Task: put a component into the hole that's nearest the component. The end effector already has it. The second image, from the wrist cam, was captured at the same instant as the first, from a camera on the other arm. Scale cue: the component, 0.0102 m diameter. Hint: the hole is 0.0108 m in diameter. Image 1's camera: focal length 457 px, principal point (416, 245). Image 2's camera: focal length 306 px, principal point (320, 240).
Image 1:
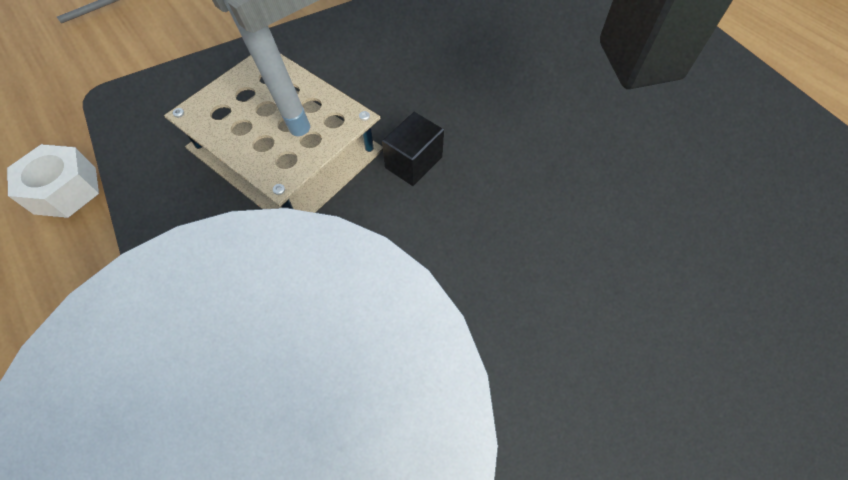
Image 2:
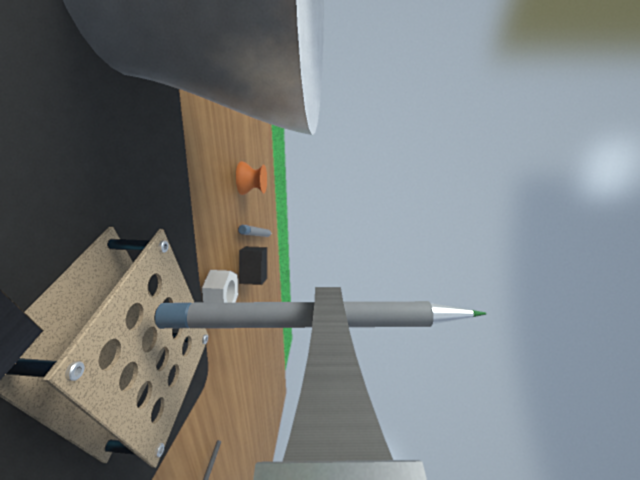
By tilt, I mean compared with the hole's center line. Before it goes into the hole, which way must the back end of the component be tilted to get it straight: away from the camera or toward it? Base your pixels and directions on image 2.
The back end must be tilted 3° toward the camera.
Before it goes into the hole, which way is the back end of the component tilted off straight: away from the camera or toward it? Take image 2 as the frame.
The back end is tilted 3° away from the camera.
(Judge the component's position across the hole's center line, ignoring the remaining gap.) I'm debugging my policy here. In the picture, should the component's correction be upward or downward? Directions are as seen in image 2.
Downward
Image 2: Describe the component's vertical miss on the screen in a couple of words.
Too far up
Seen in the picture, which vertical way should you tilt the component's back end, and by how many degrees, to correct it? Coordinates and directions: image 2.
Down, 4°
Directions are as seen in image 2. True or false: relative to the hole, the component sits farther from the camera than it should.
True
